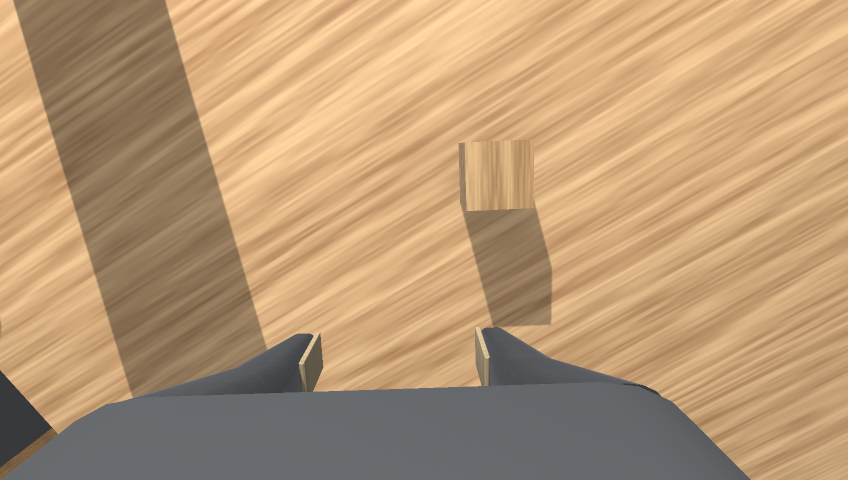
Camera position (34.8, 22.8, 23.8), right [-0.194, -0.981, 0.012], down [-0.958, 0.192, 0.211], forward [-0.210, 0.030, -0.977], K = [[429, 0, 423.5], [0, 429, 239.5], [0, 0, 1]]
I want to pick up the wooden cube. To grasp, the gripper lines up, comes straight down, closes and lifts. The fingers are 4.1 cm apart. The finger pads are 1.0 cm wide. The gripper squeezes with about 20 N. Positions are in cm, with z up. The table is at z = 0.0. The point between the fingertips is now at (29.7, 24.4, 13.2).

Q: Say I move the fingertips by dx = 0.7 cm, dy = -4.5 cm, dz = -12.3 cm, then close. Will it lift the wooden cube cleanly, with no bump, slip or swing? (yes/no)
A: no
